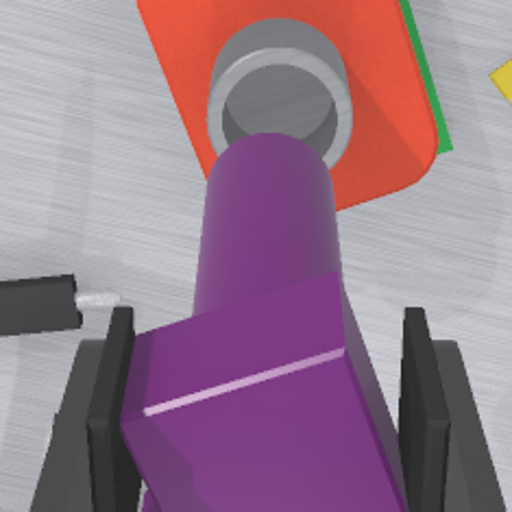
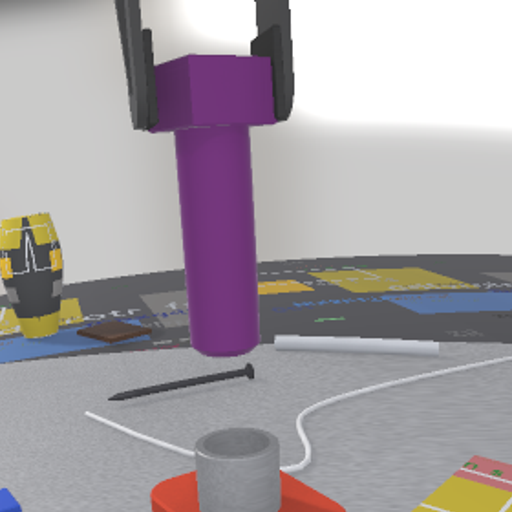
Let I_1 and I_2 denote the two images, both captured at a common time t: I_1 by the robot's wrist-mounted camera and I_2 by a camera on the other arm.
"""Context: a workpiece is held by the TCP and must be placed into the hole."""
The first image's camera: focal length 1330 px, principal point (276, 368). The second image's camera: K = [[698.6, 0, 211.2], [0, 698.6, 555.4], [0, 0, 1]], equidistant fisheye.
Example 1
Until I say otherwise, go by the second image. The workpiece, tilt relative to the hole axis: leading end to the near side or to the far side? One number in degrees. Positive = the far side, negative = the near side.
1
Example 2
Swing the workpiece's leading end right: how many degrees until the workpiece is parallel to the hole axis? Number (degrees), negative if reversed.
0
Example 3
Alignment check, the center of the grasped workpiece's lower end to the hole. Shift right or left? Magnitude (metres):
0.0013 m right
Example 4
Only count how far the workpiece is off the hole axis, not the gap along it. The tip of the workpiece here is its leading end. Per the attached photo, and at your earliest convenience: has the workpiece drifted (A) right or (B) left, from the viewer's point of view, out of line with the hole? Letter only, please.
B
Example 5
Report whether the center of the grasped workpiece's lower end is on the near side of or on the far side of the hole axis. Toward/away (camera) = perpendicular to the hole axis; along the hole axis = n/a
near side
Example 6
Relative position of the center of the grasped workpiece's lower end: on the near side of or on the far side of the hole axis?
near side
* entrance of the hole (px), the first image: (279, 121)
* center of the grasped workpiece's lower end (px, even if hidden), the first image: (269, 187)
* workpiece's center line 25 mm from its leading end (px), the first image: (269, 265)
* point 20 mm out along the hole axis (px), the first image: (280, 165)
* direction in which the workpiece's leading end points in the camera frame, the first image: [0.00, -0.49, 0.87]
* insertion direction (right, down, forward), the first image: [0.00, -0.47, 0.88]
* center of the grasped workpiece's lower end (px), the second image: (226, 349)
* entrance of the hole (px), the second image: (236, 442)
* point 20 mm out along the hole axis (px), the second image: (232, 369)
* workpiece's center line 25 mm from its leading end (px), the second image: (219, 250)
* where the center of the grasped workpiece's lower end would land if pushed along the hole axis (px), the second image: (231, 444)
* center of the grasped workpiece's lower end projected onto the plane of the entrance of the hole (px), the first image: (269, 128)
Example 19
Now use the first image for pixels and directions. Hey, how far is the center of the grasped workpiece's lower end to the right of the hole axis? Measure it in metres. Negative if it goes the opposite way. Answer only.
-0.0015
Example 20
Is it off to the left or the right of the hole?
left
